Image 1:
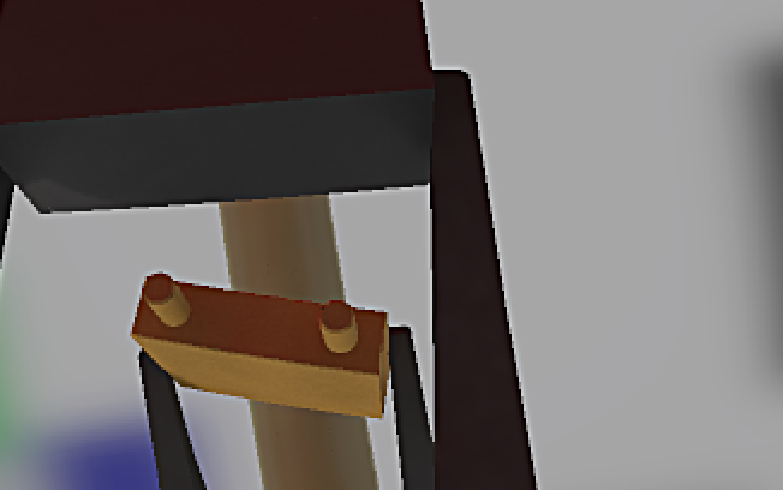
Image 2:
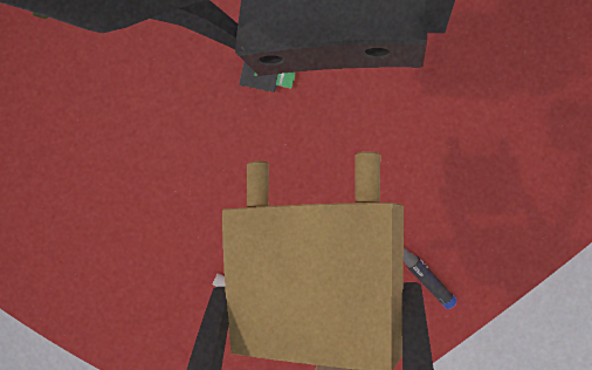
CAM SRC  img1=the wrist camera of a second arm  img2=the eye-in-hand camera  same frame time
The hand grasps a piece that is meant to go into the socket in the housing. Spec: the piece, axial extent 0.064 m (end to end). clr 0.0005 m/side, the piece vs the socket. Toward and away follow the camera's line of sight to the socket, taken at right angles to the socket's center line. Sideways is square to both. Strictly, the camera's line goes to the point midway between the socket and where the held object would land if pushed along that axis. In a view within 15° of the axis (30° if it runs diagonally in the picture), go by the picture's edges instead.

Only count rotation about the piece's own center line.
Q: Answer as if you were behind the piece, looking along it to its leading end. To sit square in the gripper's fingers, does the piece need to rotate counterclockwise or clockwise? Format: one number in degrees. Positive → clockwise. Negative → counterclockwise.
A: 12.8
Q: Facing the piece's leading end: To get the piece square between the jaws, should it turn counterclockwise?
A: Yes
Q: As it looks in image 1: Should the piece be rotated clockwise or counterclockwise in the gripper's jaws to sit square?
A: Counterclockwise
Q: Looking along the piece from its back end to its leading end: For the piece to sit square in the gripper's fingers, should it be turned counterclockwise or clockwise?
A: Clockwise
